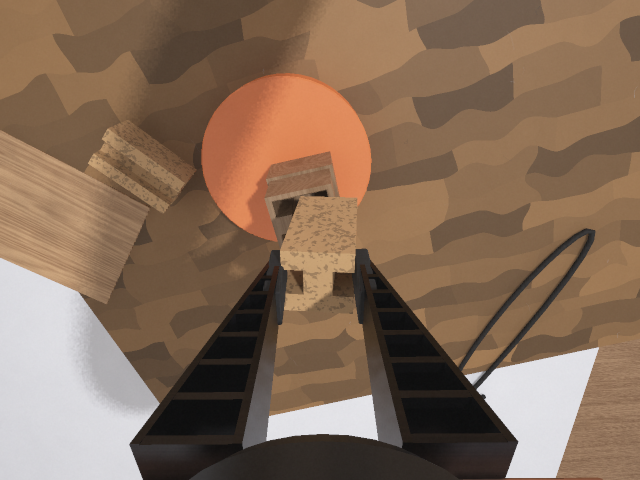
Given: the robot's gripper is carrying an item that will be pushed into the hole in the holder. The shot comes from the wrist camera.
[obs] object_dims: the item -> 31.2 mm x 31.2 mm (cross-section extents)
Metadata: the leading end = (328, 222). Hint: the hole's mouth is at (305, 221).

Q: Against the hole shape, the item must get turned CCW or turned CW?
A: CCW

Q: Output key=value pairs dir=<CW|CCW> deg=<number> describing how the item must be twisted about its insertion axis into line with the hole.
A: dir=CCW deg=11.8

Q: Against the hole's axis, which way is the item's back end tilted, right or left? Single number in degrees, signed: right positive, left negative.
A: -6.3

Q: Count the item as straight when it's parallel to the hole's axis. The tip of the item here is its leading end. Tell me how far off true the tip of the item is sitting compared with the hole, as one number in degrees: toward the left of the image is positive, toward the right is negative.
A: -6.3°

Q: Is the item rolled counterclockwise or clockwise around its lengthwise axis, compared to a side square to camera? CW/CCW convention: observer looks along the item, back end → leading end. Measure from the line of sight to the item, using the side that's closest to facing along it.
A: Counterclockwise

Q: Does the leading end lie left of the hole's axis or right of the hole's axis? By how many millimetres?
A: Right, 13.6 mm

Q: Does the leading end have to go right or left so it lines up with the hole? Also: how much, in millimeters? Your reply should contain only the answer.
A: Left, 13.6 mm

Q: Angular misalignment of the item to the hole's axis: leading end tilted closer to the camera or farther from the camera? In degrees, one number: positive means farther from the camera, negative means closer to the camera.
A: -1.3

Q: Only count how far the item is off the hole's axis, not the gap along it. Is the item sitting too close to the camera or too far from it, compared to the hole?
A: Too close

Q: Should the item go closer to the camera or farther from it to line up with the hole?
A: Farther

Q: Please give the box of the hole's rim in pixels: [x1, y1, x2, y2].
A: [273, 191, 335, 248]

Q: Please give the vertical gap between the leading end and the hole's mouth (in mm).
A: 9.4 mm

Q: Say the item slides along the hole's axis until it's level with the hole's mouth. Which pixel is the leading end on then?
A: (328, 215)

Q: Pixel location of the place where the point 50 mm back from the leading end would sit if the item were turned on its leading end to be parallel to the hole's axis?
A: (332, 269)
